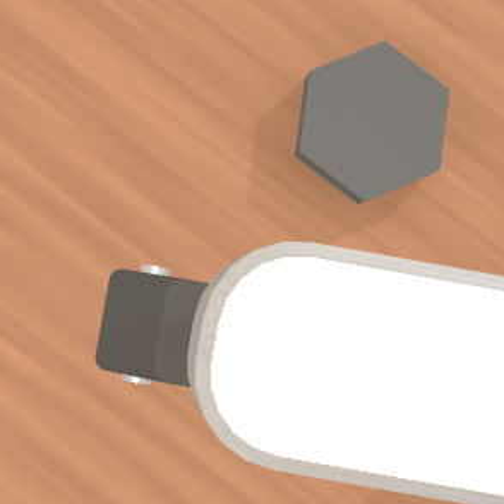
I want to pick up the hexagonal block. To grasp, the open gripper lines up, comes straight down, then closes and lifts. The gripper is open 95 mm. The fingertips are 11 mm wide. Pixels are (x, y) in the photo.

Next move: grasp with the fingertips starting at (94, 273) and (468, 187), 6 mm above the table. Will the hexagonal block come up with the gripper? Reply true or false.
false
